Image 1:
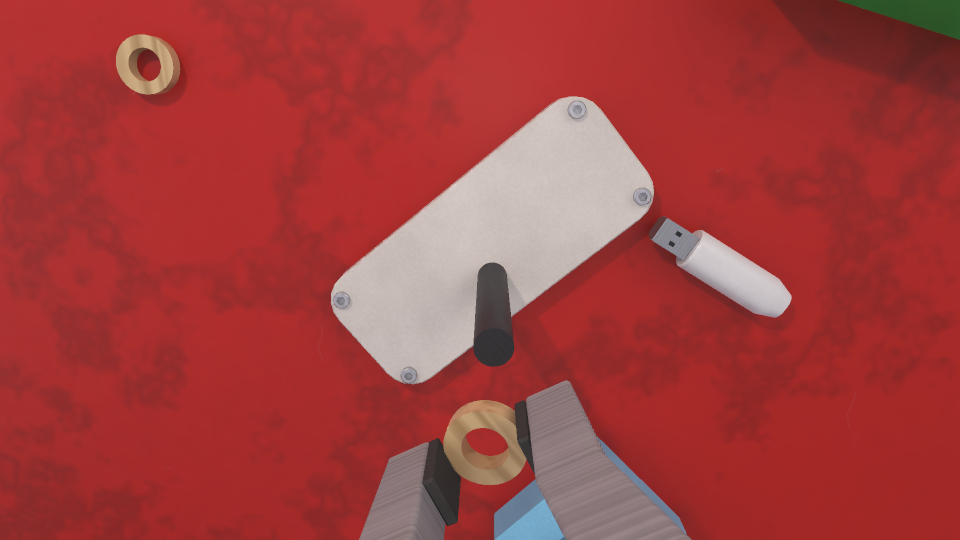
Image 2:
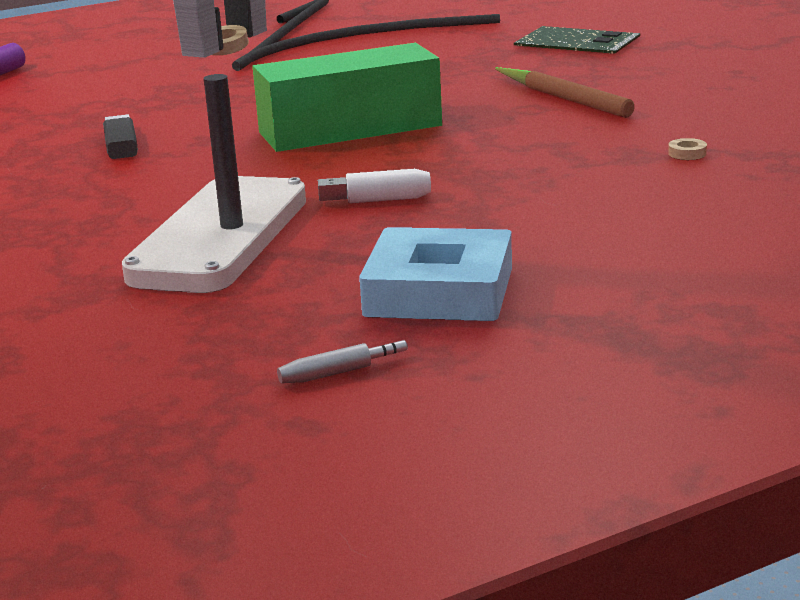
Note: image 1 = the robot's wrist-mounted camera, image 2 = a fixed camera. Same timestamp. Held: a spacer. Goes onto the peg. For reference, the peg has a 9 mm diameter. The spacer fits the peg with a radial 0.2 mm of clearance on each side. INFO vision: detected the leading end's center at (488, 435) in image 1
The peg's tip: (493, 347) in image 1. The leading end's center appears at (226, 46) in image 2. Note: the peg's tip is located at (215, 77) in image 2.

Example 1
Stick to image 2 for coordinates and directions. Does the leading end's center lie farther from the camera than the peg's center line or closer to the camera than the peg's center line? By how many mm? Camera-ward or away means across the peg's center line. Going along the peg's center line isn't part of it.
Closer, 12.5 mm
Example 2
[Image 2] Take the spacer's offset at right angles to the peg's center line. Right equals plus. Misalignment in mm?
5.2 mm
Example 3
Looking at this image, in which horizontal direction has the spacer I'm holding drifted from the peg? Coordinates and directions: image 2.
To the right.
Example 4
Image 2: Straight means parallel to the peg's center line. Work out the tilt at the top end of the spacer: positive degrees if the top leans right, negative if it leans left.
-6°
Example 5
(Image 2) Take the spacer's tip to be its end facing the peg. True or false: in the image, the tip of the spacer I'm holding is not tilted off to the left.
True
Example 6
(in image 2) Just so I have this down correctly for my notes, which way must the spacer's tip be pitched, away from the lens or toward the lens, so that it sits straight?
Toward
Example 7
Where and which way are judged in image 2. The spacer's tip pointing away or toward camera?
away
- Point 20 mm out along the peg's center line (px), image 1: (494, 386)
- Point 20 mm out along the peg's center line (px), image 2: (209, 24)
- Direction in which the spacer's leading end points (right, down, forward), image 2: [0.13, 0.83, 0.54]
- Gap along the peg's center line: 14.3 mm
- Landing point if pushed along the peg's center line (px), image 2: (230, 84)
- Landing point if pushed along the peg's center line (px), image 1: (488, 404)
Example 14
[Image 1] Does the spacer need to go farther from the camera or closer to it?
Closer to the camera, by 13.4 mm.
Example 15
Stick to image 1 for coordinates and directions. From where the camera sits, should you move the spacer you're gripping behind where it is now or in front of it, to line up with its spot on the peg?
In front
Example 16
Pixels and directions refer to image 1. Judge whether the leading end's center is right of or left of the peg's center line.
Left
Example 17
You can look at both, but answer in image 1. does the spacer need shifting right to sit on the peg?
yes
